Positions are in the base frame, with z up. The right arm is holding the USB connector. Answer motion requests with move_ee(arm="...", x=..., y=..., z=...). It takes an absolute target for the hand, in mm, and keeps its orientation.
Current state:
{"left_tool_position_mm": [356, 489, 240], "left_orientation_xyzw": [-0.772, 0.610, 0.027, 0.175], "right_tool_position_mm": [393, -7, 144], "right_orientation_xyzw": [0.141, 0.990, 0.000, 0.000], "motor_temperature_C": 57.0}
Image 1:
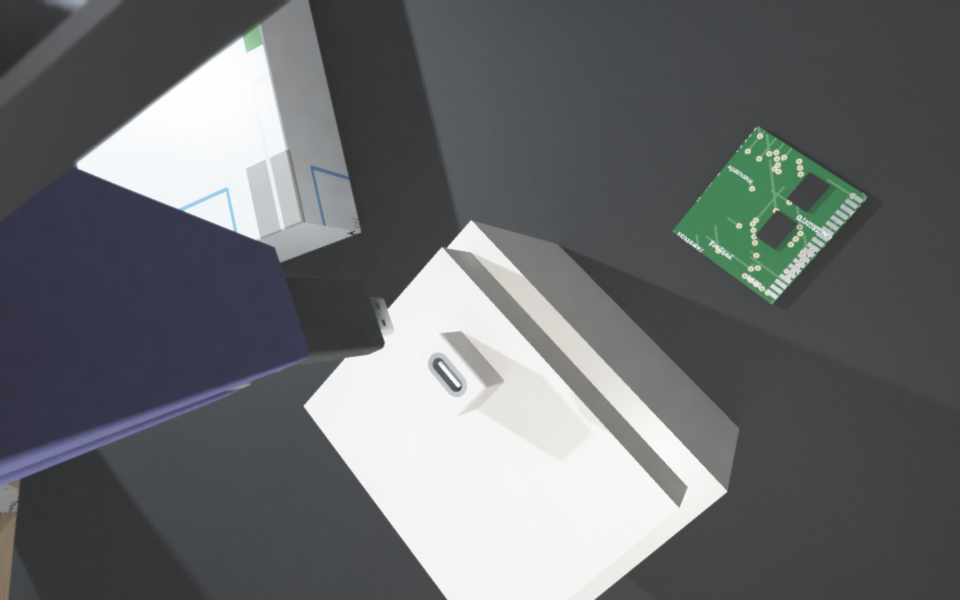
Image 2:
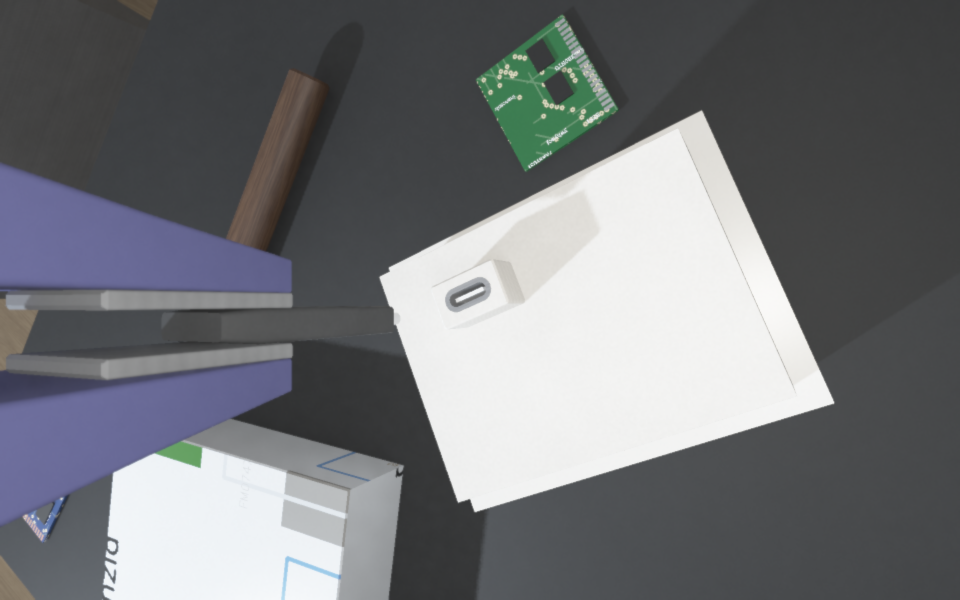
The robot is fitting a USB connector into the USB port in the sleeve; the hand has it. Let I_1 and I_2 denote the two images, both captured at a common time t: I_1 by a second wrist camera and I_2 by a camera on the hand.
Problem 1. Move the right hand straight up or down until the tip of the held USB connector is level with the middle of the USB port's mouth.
move_ee(arm="right", x=393, y=-7, z=136)

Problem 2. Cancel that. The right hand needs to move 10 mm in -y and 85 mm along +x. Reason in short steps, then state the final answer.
Now at [393, -7, 144]
Move by [85, -10, 0]
x: 393 + 85 = 478
y: -7 - 10 = -17
z: 144 + 0 = 144
=> move_ee(arm="right", x=478, y=-17, z=144)

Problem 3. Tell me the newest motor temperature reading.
57.0 C
